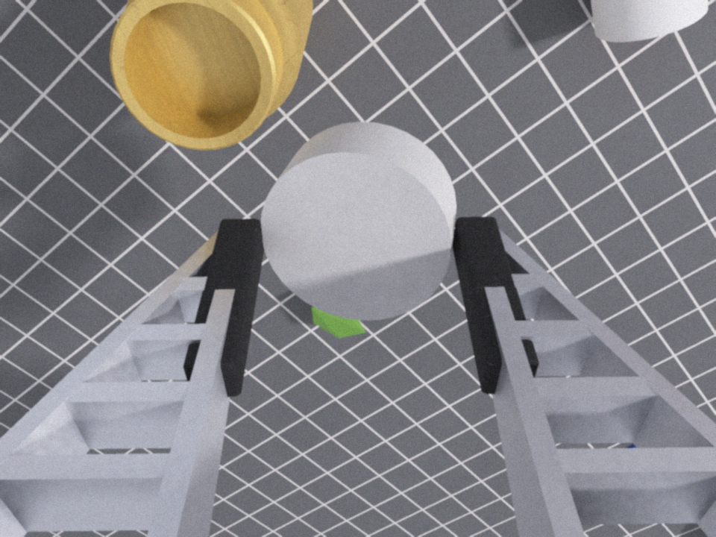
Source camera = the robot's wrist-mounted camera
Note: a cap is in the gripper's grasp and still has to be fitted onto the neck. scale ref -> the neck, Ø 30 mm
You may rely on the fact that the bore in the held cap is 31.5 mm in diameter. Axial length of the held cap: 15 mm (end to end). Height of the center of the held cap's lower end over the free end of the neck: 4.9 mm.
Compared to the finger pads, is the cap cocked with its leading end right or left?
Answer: right
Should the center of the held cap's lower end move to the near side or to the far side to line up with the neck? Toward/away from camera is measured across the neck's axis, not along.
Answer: near side
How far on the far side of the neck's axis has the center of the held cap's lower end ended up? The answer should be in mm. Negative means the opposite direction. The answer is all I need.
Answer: 15
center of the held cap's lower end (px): (368, 205)
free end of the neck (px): (193, 74)
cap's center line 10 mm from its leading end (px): (358, 230)
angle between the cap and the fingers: 14°
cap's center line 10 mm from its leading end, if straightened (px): (369, 231)
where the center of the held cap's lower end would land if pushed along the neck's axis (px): (367, 194)
